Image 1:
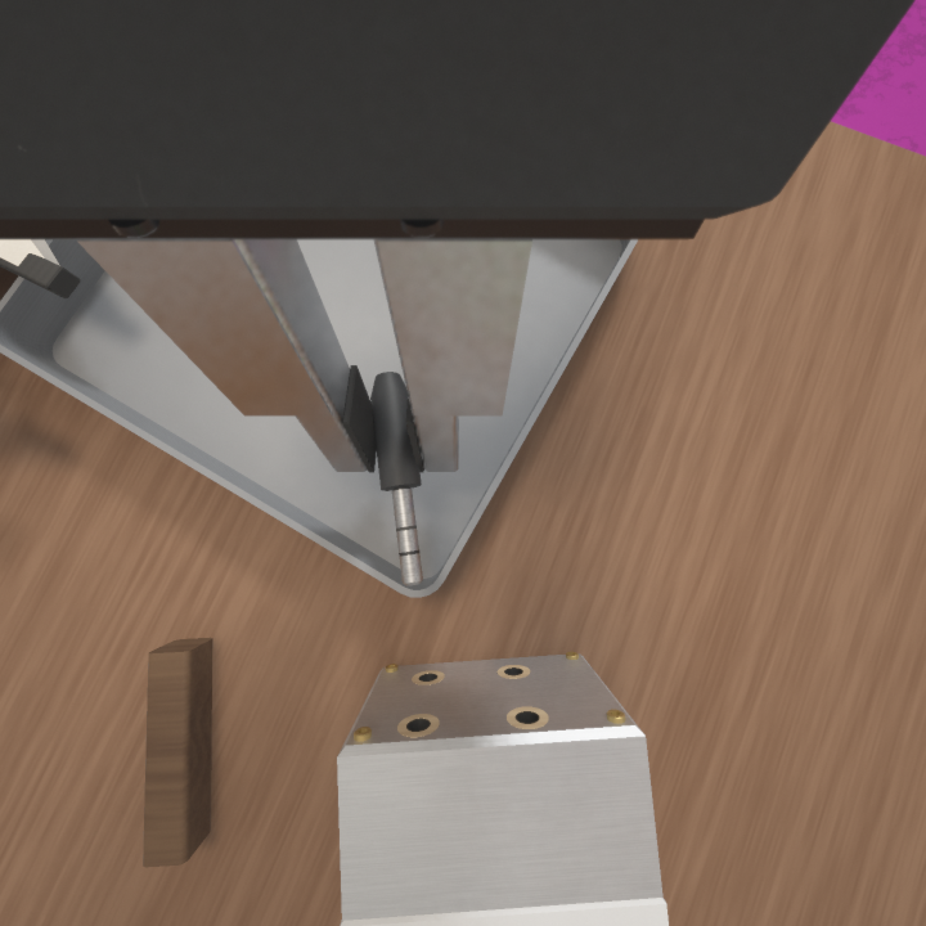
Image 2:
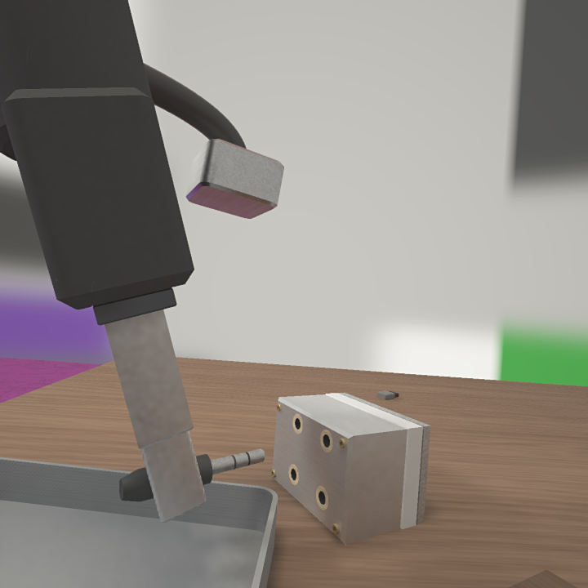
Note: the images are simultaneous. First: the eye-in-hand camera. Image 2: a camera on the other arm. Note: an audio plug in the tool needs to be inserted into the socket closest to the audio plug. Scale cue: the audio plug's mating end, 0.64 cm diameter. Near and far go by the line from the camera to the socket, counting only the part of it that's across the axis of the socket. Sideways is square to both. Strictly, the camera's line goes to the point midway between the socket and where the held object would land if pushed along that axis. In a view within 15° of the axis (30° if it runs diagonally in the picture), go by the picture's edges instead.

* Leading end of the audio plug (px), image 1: [413, 584]
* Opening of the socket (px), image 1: [418, 725]
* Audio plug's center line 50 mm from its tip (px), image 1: [394, 426]
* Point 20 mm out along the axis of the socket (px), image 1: [414, 652]
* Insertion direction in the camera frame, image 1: [0.07, 0.99, -0.11]
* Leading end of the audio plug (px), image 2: [263, 454]
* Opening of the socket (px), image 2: [326, 440]
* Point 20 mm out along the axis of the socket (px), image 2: [295, 444]
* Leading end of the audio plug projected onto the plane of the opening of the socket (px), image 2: [325, 446]
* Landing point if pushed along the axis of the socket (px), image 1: [420, 719]
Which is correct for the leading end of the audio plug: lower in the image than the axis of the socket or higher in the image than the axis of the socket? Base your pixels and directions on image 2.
Lower
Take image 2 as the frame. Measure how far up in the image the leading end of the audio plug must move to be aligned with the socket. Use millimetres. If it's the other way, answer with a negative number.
2.8
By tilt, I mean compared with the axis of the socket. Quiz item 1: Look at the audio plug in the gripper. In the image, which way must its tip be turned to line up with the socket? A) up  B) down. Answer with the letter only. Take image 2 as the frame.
B
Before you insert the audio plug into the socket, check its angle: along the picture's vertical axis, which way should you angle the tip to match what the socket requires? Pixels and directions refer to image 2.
Down
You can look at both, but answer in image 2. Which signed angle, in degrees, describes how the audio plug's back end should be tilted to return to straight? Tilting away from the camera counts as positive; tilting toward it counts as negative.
+3°
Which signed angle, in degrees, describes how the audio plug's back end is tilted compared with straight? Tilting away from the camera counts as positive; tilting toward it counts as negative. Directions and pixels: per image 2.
-3°
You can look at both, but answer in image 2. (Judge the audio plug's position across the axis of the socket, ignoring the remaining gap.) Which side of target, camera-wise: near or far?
Far.
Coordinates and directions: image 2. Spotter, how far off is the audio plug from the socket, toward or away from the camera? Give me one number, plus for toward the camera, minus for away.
-1.4 mm
